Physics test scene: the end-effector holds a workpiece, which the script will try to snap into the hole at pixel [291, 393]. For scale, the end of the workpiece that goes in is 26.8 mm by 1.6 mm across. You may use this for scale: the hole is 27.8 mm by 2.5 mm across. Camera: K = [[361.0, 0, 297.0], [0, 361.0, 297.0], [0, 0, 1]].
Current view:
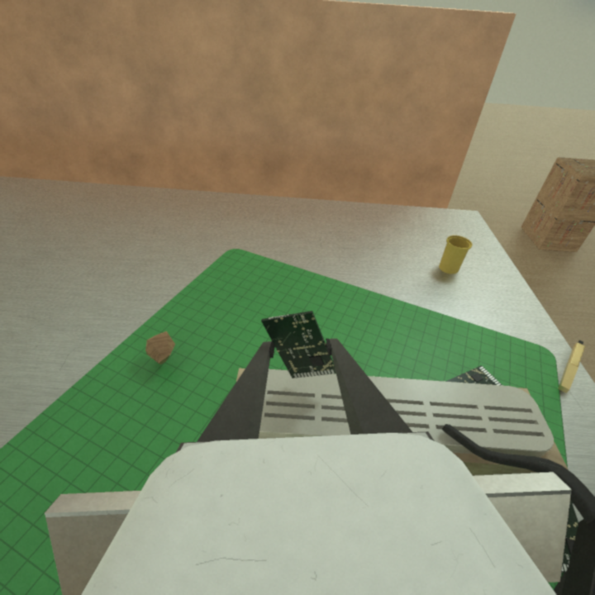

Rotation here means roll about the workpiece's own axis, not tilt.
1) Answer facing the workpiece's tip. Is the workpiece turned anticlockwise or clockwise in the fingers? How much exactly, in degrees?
Anticlockwise, 8 deg
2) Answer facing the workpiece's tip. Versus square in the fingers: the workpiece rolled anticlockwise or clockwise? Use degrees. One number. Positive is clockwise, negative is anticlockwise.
-8
